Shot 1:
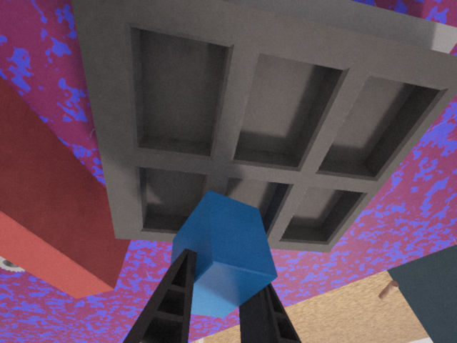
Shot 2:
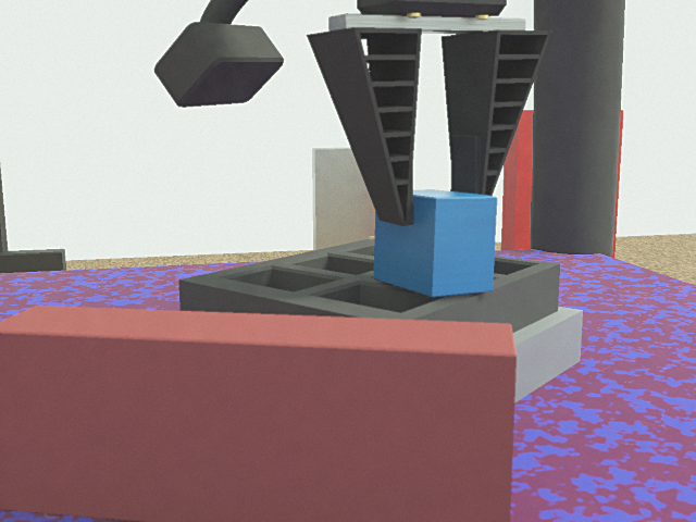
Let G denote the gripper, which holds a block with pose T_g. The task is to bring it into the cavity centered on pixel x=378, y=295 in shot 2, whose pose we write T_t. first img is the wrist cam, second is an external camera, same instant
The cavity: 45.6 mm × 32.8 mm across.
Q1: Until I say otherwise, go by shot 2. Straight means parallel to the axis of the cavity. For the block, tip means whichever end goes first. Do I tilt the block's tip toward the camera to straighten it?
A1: No.

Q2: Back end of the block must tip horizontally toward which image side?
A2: Left

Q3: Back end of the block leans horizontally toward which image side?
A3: Right

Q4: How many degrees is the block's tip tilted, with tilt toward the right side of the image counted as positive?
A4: -1.5°

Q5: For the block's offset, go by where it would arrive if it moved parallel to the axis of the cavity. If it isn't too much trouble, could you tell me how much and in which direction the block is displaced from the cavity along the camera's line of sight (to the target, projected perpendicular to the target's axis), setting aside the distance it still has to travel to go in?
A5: 14.4 mm away from the camera

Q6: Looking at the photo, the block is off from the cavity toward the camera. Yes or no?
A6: No

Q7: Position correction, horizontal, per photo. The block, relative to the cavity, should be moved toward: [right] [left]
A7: Left
